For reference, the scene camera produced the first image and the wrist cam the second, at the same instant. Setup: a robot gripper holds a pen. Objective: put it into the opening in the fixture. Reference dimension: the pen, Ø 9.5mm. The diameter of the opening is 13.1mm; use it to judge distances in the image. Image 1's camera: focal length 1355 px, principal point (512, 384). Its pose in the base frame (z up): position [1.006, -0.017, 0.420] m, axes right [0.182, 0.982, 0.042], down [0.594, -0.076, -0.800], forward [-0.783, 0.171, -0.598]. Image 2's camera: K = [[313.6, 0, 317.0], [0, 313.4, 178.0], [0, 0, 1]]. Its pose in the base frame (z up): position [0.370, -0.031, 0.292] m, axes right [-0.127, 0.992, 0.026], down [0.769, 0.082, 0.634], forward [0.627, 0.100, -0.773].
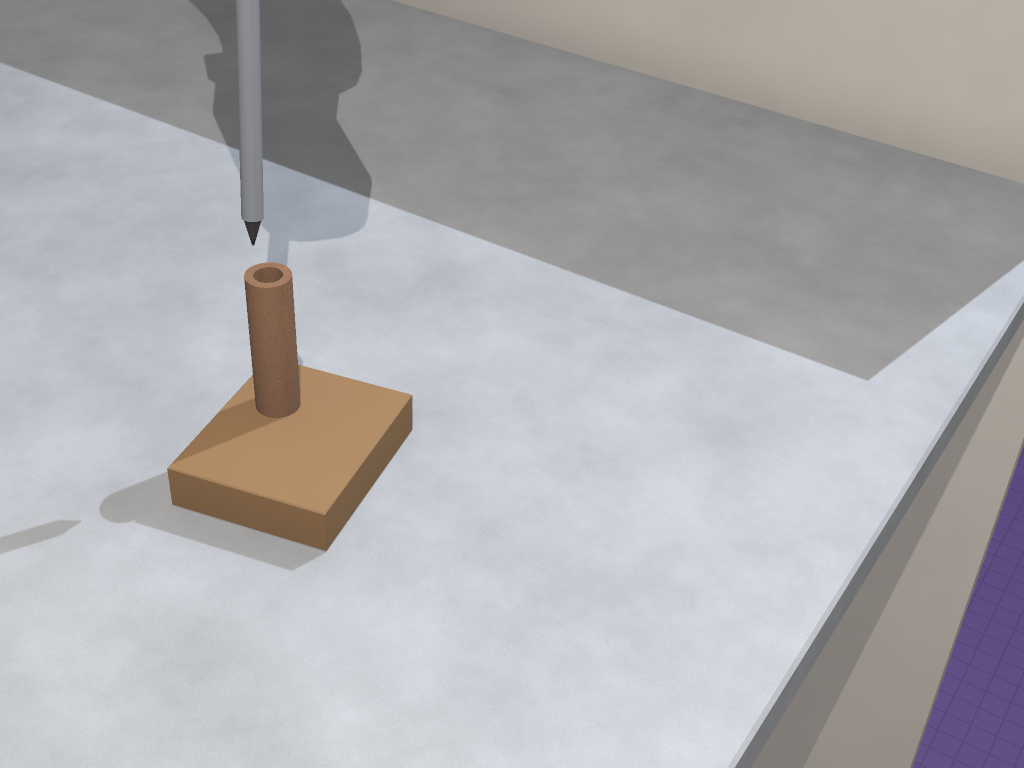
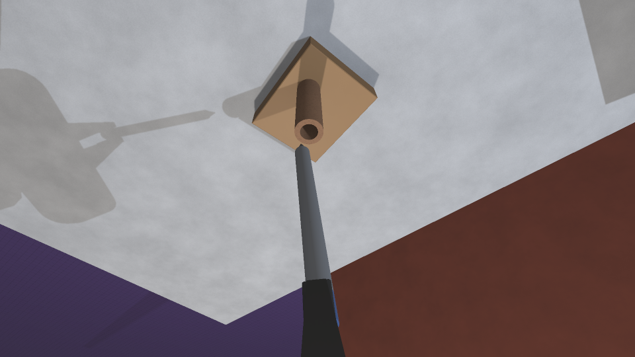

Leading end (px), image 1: (253, 245)
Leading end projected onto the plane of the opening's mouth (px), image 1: (255, 276)
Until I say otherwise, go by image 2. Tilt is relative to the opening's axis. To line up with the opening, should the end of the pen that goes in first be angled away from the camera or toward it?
toward
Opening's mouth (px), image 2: (309, 132)
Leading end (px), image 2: (301, 144)
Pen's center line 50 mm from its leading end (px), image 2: (306, 182)
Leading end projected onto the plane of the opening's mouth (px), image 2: (301, 132)
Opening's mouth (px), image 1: (268, 274)
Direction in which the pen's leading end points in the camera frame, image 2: [-0.10, -0.51, 0.85]
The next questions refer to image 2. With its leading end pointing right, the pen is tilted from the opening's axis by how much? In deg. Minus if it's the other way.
-4
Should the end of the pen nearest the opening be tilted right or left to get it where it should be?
right
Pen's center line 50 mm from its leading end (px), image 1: (250, 133)
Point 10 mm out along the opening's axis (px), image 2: (309, 139)
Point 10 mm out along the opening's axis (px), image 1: (266, 255)
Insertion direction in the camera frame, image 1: [-0.04, 0.80, 0.60]
